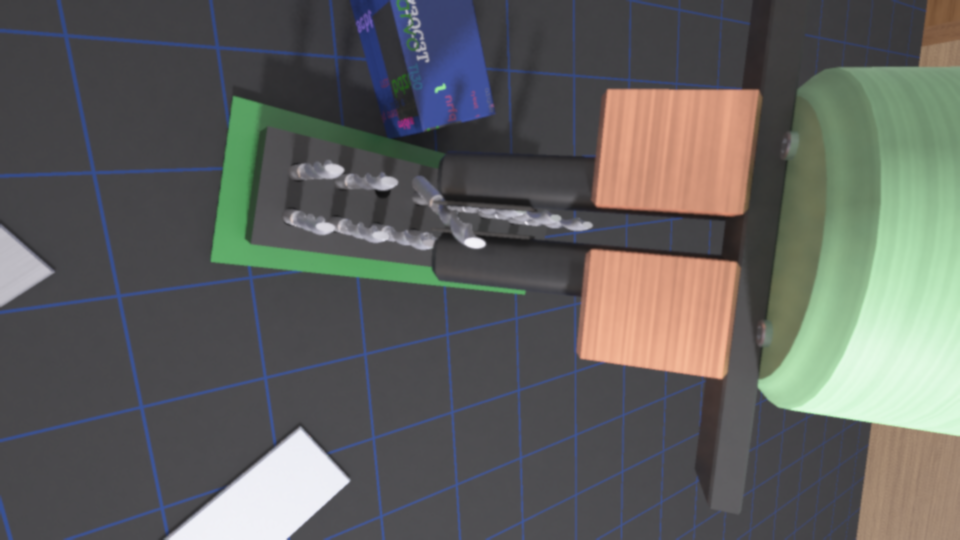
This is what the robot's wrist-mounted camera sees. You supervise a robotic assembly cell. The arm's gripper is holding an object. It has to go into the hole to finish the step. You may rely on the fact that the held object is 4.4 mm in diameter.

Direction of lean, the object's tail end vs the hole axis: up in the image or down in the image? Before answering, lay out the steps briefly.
Leading end at [419, 182]
50 mm back along its center line: [467, 234]
If it were straight, that would be at [516, 182]
The difference has a component of 52.1 px down in the image
At about 4.8 px/mm, that's 52.1 / 4.8 = 10.9 mm
Its tail end leans asin(10.9 / 50) = 13° that way, so its leading end points up in the image
Final answer: Down

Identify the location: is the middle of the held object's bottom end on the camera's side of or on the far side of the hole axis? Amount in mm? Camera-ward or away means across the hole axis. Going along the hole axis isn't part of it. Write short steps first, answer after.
Leading end at [419, 182], hole at [382, 190]
Gap along the axis ≈ 21.9 mm
Pushed straight in, it lands at [392, 182]
Its miss has a component of 9.6 px away from the camera
Scale that way ≈ 2.84 px/mm
Offset = 9.6 / 2.84 = 3.4 mm
Final answer: 3.4 mm to the far side

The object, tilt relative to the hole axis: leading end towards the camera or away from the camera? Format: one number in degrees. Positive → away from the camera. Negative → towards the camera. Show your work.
Leading end at [419, 182]
50 mm back along its center line: [467, 234]
If it were straight, that would be at [516, 182]
The difference has a component of 42.5 px towards the camera
At about 4.01 px/mm, that's 42.5 / 4.01 = 10.6 mm
Its tail end leans asin(10.6 / 50) = 12° that way, so its leading end points away from the camera
Final answer: 12
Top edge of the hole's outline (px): [382, 181]
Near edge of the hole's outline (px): [374, 190]
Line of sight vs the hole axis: 20°
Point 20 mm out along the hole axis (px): [406, 190]
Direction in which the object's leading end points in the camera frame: [-0.31, -0.37, 0.87]
